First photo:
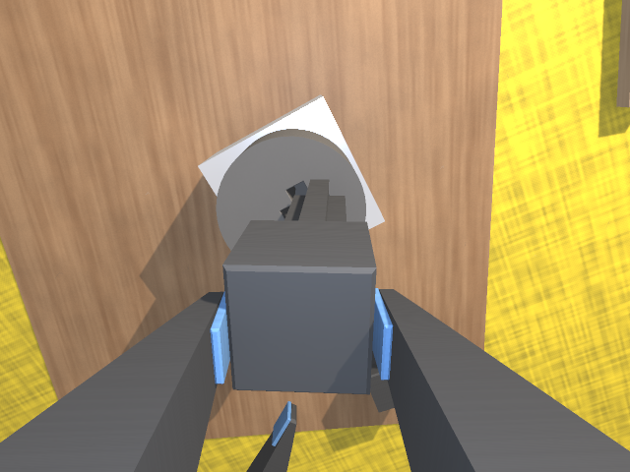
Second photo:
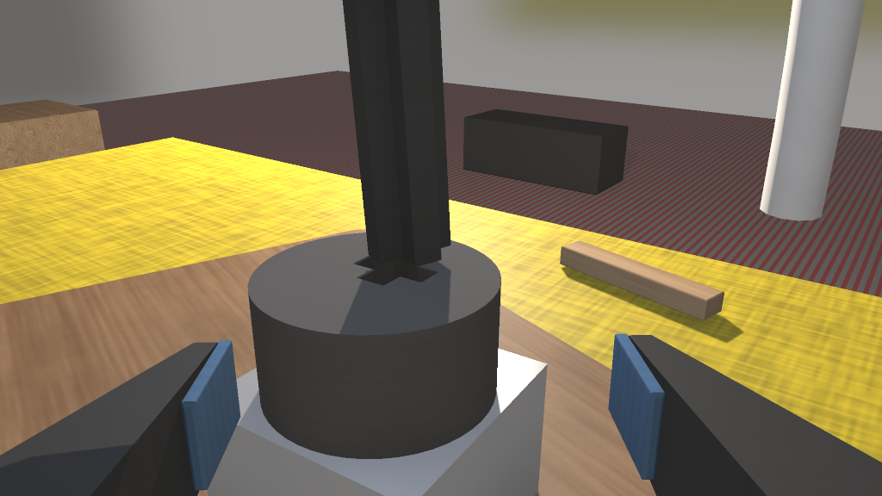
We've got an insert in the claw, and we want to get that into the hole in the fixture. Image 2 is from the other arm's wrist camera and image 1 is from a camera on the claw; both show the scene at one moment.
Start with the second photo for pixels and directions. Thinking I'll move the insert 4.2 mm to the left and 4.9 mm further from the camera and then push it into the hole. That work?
No. That move goes the wrong way. Swing the insert's back end 3° to the right, pivoting on its tip. Twist it 28° anticlockwise, as seen from its back end. Move the insert 4.2 mm to the left and 4.9 mm nearer to the camera. Then push it straight in.
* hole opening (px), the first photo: x=306, y=207
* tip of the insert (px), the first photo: x=319, y=204
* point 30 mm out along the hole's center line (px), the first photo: x=306, y=228
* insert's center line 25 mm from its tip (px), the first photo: x=317, y=220
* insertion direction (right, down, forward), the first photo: [-0.02, -0.33, 0.94]
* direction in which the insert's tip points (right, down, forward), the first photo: [0.05, -0.34, 0.94]
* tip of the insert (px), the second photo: x=410, y=250
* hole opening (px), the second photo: x=396, y=267
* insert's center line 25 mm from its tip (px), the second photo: x=404, y=168
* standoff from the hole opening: 3.3 mm
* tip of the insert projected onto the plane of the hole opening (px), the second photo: x=410, y=260
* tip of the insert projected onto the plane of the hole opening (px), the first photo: x=319, y=202

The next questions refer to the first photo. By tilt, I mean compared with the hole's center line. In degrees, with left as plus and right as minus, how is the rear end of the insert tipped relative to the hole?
+4°

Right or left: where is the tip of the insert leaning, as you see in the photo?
right

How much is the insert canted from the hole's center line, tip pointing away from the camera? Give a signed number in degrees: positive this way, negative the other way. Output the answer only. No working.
0
